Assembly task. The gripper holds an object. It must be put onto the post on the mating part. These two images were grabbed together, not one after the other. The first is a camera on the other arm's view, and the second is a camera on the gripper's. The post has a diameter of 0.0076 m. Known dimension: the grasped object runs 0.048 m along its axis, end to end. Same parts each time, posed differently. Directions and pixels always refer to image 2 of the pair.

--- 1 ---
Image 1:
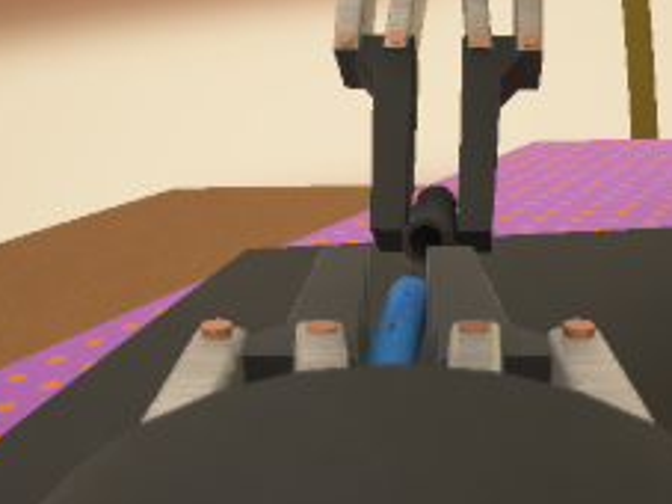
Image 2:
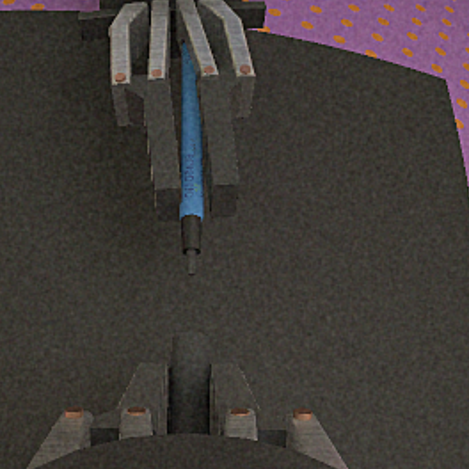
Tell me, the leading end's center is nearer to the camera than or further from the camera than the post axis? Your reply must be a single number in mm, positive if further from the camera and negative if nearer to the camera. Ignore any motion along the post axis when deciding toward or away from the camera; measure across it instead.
0.0

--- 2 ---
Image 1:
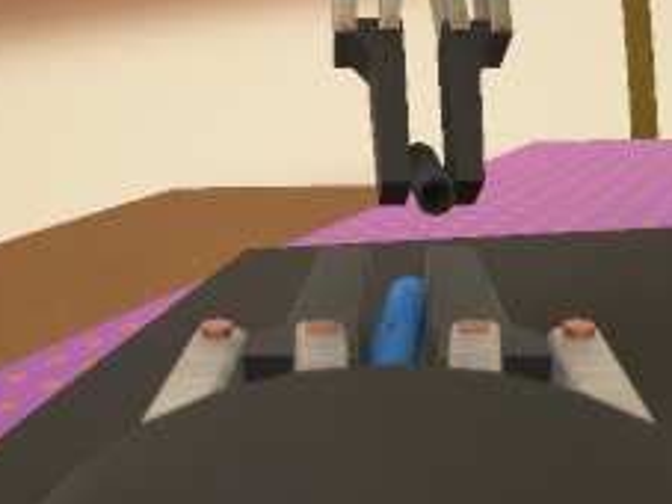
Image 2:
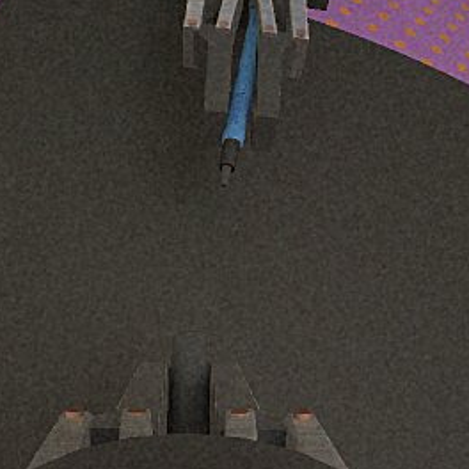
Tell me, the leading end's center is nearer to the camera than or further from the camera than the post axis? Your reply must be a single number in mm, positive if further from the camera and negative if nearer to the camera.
-3.4

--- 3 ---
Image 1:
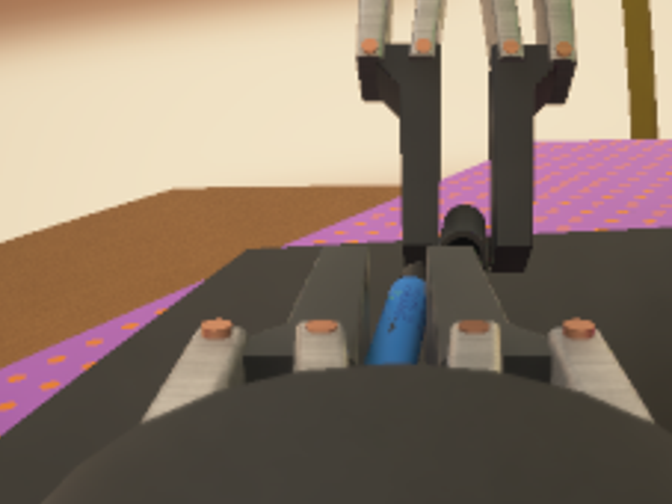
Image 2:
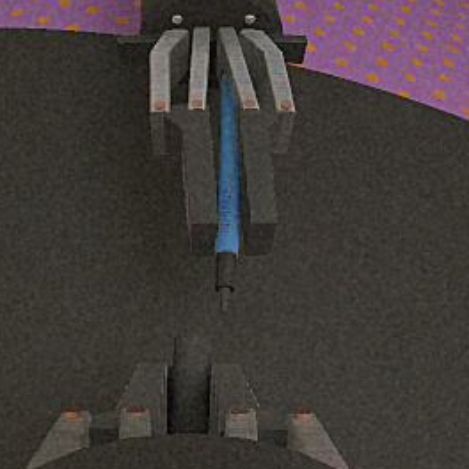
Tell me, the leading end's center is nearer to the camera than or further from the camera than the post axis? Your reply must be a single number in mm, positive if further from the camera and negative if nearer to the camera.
-0.5

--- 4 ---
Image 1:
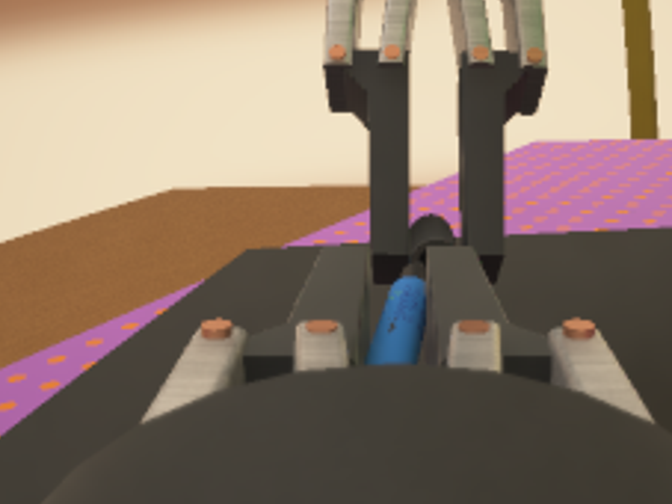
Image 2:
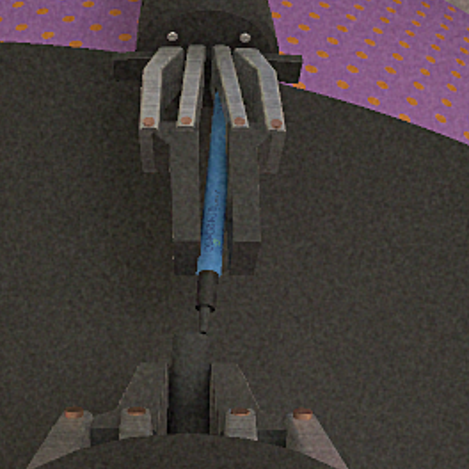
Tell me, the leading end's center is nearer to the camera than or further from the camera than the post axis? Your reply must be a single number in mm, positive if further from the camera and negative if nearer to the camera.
0.2

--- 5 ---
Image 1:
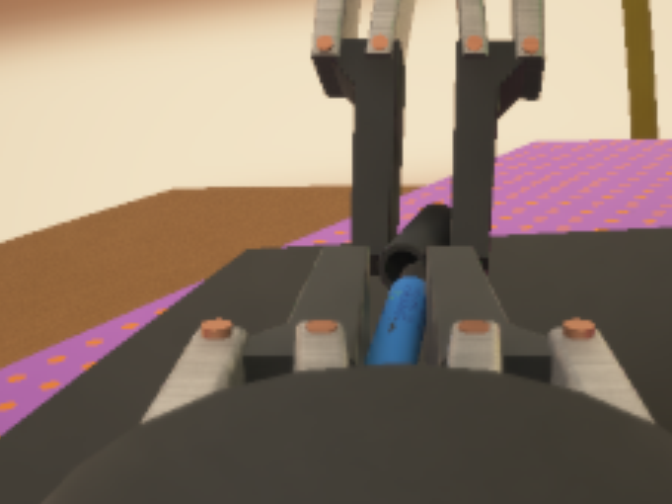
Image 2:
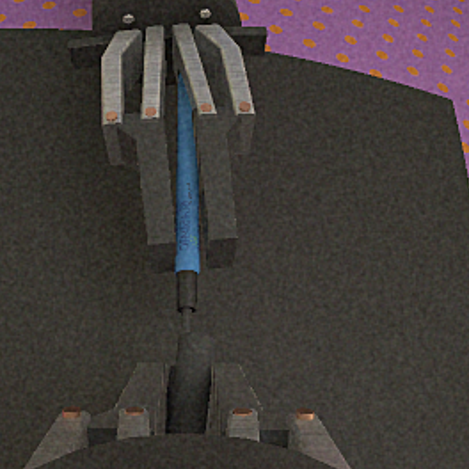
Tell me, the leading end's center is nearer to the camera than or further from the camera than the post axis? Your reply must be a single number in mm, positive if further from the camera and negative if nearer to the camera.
1.0
